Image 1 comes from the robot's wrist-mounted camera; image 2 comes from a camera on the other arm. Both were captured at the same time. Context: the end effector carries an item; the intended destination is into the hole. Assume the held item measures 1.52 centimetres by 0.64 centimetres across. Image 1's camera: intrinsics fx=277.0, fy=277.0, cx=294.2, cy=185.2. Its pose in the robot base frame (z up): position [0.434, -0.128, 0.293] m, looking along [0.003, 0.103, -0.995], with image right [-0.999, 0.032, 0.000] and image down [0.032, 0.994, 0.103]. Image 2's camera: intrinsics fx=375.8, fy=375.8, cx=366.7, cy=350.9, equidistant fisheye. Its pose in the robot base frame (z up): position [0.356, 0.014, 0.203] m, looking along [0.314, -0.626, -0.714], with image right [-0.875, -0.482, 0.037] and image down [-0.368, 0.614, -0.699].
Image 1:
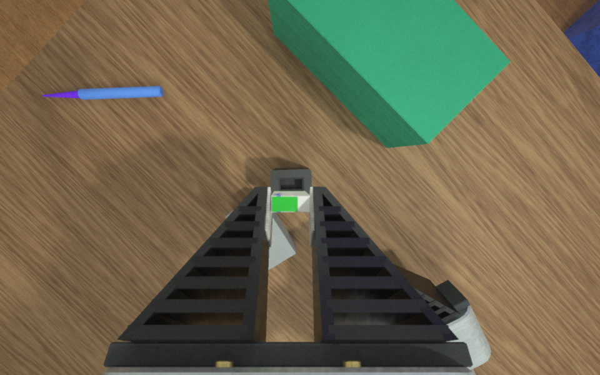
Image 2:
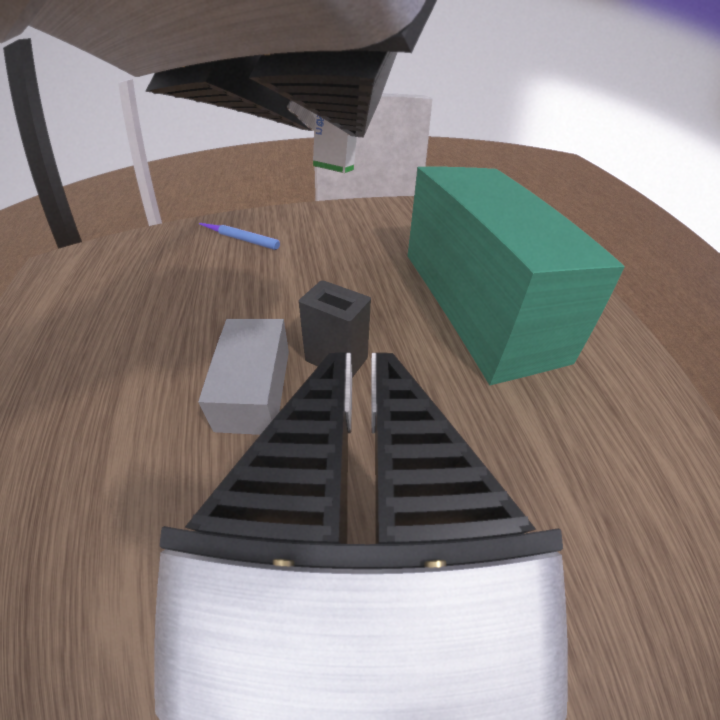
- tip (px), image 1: (289, 197)
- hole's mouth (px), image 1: (291, 184)
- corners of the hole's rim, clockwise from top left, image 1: (280, 179), (301, 179), (302, 188), (280, 189)
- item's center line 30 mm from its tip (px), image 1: (290, 203)
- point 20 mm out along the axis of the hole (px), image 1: (290, 187)
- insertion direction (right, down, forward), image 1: [0.00, -0.10, 0.99]
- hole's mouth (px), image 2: (334, 299)
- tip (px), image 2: (333, 168)
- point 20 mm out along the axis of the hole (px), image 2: (334, 264)
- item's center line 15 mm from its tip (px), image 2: (335, 132)
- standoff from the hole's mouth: 0.0664 m
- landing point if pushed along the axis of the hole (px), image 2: (334, 299)
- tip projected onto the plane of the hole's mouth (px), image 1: (291, 184)
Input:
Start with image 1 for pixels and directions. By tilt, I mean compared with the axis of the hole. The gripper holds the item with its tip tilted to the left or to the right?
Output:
The tip is tilted to the left.
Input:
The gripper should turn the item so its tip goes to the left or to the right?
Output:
So the tip goes to the right.
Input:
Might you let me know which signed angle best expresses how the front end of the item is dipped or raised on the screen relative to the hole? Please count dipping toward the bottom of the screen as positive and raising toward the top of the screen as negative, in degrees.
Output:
+3°
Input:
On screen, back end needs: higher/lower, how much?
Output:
Lower, 3°
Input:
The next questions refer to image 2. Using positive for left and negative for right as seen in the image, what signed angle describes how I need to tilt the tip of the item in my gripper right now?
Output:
-4°
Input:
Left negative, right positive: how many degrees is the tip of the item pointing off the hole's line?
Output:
-4°
